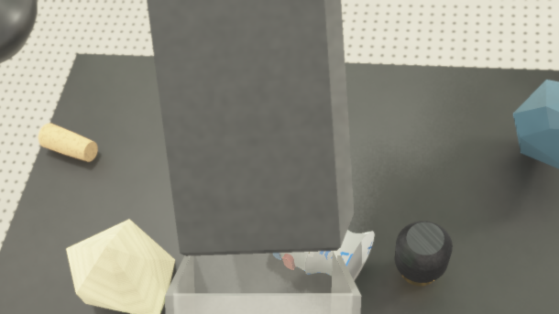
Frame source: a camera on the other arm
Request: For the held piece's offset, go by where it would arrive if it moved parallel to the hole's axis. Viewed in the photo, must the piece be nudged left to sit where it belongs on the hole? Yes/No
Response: Yes

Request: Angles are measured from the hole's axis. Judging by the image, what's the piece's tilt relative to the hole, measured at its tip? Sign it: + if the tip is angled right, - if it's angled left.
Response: 5°
